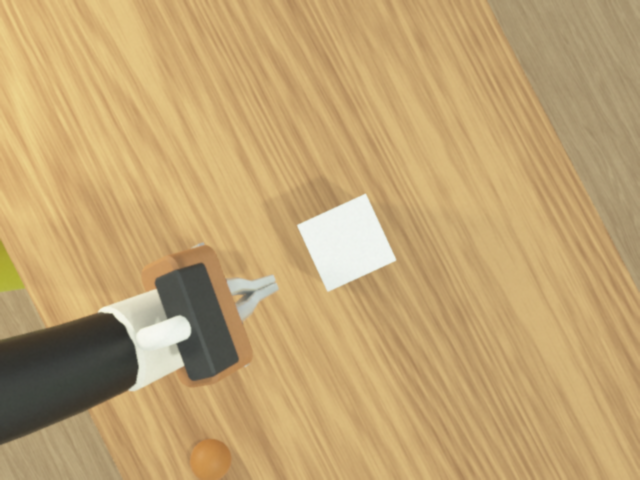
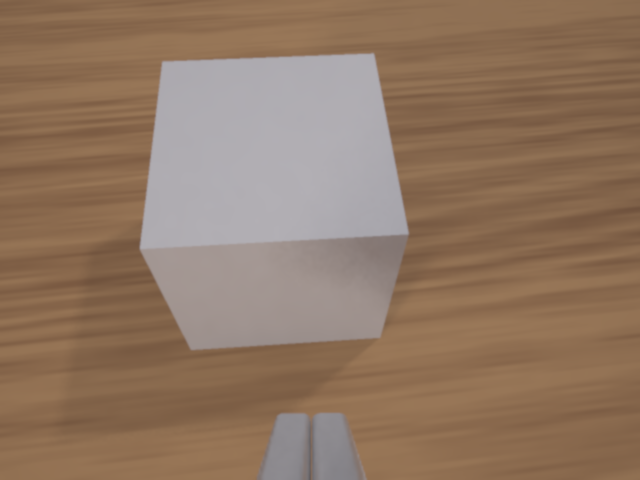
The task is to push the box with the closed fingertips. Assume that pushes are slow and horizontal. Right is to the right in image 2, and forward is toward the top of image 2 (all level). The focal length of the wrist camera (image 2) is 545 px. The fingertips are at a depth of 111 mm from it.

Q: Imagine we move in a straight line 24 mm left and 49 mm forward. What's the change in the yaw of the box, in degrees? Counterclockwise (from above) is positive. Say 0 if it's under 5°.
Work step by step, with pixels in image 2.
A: The push goes from (311, 454) to (218, 247).
In image 2, it goes mostly up.
The center of mass is at (278, 208). Projected to the push's height, it's at (275, 172).
The push's line passes left of the center of mass.
Pushing up, left of the center of mass, turns it clockwise.
Answer: -13
